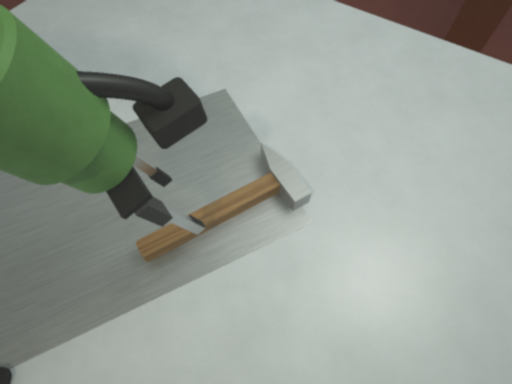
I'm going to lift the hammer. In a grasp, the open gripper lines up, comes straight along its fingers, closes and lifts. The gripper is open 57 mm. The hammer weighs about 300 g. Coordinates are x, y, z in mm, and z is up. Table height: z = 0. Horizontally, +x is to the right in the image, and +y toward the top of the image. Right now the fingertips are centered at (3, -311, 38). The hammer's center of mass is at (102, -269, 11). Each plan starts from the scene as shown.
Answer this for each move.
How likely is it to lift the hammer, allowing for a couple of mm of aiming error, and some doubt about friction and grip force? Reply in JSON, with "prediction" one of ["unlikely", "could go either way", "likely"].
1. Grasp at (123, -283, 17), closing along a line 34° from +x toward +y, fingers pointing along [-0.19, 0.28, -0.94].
{"prediction": "likely"}
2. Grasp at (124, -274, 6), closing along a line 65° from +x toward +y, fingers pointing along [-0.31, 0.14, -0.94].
{"prediction": "likely"}
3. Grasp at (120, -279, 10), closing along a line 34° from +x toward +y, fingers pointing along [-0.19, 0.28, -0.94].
{"prediction": "likely"}
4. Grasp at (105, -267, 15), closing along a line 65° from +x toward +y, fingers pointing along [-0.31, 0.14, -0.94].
{"prediction": "could go either way"}
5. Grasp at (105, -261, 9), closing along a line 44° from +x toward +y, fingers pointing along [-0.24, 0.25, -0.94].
{"prediction": "unlikely"}
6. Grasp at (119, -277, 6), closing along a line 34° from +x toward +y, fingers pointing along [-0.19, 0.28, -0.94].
{"prediction": "likely"}
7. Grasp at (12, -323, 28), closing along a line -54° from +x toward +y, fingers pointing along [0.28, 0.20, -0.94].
{"prediction": "unlikely"}
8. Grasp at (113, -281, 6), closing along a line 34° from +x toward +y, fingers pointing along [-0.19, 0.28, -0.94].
{"prediction": "likely"}
